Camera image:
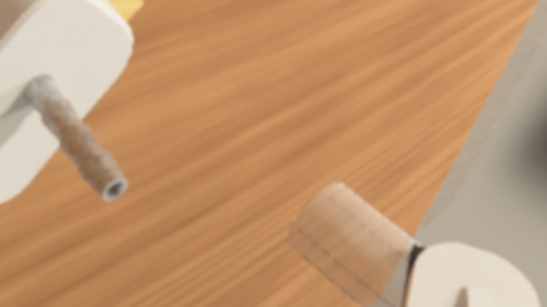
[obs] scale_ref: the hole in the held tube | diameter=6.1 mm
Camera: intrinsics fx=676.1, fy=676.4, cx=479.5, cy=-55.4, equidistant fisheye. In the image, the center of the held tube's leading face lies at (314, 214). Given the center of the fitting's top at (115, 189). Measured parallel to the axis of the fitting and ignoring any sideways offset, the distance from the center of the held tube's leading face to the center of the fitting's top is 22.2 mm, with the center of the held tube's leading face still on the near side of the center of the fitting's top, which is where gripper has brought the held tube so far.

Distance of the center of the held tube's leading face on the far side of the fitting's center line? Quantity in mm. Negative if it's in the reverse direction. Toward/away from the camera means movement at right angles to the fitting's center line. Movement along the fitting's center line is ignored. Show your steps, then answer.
Leading end at (314, 214), fitting at (115, 189)
Gap along the axis ≈ 22.2 mm
Pushed straight on, it lands at (208, 111)
Its miss has a component of 5.4 px away from the camera
Scale that way ≈ 3.51 px/mm
Offset = 5.4 / 3.51 = 1.5 mm
=> 1.5
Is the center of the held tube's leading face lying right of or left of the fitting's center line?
right
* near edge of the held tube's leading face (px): (306, 201)
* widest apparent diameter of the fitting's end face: 30 px
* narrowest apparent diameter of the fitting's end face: 16 px
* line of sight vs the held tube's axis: 71°
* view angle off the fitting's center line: 60°
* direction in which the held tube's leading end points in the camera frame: [-0.80, -0.48, 0.36]
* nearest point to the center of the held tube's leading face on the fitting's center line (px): (217, 305)
